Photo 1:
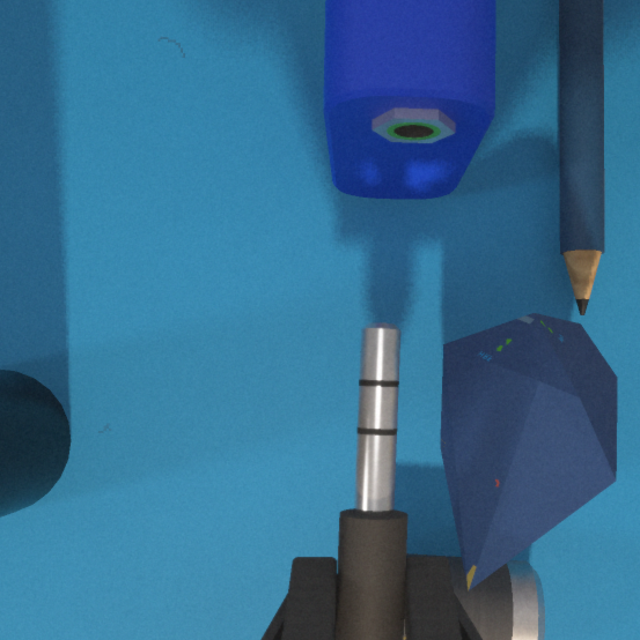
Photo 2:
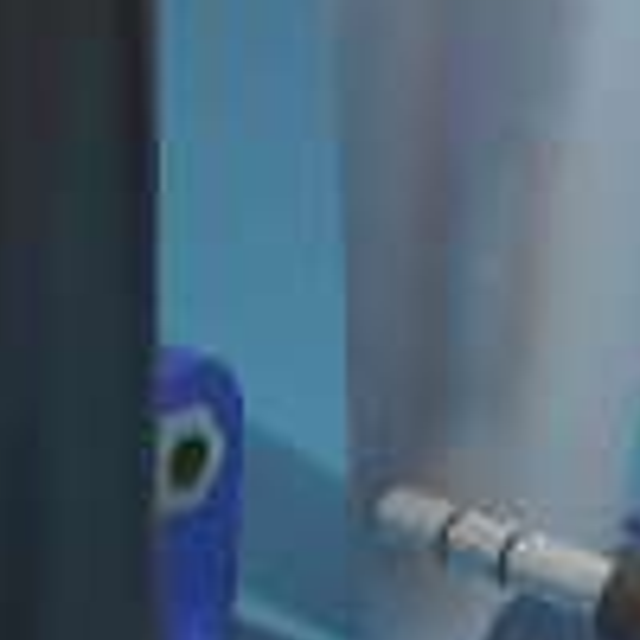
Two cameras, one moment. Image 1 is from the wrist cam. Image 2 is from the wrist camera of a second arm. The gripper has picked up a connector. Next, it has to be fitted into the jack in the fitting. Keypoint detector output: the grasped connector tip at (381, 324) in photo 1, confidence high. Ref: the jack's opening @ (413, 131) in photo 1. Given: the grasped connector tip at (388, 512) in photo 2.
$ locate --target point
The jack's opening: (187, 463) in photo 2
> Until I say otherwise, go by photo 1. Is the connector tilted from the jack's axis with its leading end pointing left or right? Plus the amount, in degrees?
1.2° right
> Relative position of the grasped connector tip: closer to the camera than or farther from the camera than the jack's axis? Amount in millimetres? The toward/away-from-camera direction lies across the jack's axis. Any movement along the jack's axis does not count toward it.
6 mm closer
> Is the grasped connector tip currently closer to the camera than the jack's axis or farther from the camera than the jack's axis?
Closer
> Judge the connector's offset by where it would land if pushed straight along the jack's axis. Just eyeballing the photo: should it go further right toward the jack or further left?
It should go further right.
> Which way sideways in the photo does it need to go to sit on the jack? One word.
right
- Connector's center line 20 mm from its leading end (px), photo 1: (376, 449)
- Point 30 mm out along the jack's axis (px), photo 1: (411, 306)
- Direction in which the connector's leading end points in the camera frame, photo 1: [0.04, -1.00, 0.06]
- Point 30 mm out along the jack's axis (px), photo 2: (388, 538)
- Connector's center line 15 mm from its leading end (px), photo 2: (502, 554)
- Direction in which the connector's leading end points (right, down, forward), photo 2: [-0.66, -0.26, 0.71]
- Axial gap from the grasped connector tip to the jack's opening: 33 mm
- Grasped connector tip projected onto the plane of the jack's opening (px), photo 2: (160, 429)
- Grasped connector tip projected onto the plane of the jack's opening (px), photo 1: (384, 118)
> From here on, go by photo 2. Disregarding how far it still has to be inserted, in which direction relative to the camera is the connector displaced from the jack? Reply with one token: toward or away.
toward
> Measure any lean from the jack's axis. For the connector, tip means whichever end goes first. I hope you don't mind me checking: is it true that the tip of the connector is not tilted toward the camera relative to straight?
Yes
